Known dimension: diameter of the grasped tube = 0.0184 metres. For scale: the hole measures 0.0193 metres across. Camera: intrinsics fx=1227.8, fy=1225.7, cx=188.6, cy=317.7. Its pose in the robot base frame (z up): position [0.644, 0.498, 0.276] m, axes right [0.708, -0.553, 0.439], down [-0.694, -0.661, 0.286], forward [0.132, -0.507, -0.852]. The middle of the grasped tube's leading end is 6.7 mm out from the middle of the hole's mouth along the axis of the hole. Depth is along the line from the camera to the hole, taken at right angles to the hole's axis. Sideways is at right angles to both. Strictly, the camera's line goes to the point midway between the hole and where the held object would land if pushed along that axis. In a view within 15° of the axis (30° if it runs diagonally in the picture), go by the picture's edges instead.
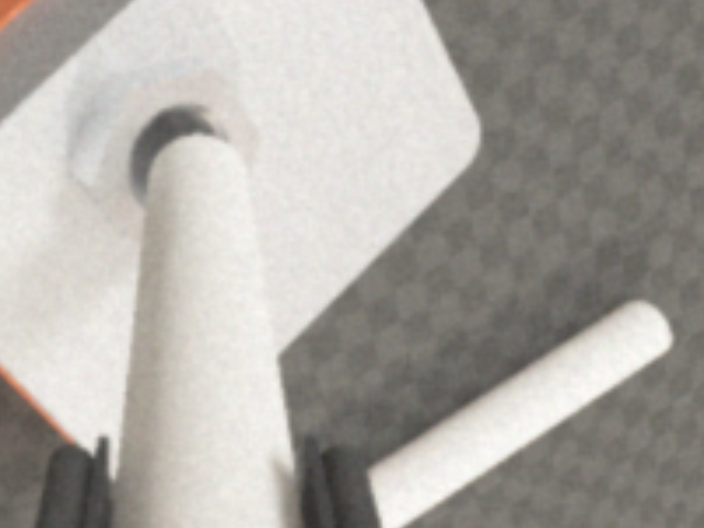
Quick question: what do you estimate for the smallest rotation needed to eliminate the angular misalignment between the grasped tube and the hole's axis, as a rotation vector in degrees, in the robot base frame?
[21, 23, 3]
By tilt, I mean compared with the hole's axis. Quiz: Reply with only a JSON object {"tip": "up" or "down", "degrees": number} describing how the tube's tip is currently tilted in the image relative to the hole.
{"tip": "up", "degrees": 14}
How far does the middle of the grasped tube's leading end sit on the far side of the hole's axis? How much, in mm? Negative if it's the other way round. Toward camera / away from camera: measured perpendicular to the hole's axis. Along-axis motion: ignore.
1
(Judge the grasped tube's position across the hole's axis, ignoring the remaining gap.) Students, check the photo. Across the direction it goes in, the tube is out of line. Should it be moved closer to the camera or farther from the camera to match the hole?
Closer
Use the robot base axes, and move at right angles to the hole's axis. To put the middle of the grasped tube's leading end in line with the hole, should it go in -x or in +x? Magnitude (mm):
+x, 1 mm
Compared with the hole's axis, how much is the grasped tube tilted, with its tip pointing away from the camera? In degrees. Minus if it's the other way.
28
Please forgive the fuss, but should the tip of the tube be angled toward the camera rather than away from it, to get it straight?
Yes
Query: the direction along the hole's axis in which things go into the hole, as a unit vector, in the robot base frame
[0.00, 0.14, -0.99]
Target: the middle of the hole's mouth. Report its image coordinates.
(180, 161)
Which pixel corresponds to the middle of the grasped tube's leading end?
(198, 183)
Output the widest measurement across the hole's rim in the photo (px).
102 px
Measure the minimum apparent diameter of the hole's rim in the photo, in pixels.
83 px
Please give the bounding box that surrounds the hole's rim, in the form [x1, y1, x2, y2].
[135, 111, 222, 209]
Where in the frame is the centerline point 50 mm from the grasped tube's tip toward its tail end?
(200, 276)
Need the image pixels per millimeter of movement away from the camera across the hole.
4.3
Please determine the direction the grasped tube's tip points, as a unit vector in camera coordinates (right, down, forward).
[0.00, -0.38, 0.93]
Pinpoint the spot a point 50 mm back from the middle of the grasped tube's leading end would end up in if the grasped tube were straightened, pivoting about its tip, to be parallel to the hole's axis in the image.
(365, 277)
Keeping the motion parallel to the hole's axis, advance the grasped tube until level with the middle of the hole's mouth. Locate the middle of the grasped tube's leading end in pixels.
(179, 173)
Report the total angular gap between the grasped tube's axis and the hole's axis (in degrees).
31°
